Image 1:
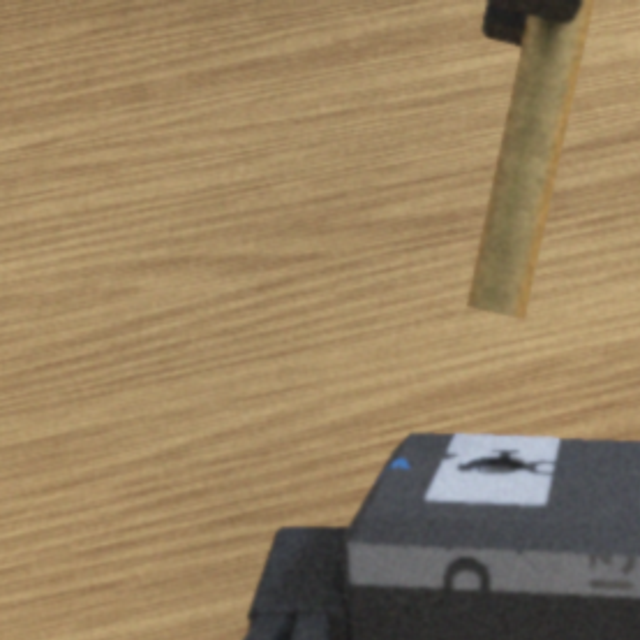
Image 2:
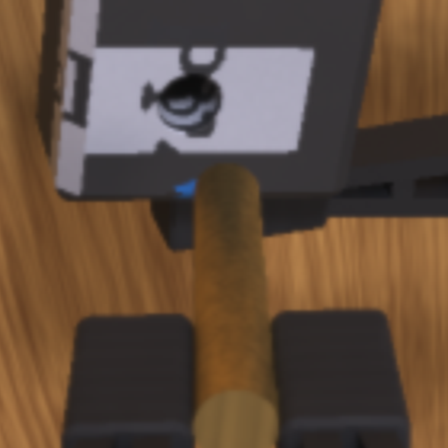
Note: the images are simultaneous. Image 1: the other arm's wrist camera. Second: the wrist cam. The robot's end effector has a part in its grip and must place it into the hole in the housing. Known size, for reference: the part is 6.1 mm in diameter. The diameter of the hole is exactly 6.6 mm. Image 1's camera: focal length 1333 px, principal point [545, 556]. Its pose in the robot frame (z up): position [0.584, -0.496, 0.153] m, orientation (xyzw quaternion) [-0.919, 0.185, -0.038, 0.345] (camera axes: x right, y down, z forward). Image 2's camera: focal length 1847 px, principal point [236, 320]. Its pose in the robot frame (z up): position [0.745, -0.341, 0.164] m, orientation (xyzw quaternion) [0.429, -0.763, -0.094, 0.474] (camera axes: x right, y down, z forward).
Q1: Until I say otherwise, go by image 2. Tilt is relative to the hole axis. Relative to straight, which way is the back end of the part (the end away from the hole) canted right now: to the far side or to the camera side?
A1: Camera side
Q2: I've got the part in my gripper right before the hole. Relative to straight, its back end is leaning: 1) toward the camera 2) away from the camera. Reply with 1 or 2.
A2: 1
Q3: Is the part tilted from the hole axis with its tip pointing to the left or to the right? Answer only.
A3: Right
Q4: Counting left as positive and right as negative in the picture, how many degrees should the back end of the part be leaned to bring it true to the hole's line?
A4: -7.3°
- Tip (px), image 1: [495, 312]
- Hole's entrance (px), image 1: [494, 463]
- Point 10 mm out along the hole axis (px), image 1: [495, 371]
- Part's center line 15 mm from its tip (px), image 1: [527, 163]
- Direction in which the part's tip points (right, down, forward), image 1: [-0.22, 0.96, 0.16]
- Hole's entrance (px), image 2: [189, 104]
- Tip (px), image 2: [226, 193]
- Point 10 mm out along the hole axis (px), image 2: [212, 158]
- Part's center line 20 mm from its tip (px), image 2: [230, 283]
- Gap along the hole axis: 16 mm
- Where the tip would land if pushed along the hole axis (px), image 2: [189, 103]
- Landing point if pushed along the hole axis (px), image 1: [495, 463]
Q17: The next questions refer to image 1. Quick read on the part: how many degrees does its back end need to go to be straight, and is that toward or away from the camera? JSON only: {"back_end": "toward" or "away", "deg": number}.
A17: {"back_end": "toward", "deg": 12.5}
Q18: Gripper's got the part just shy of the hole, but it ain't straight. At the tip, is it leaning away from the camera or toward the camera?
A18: Toward
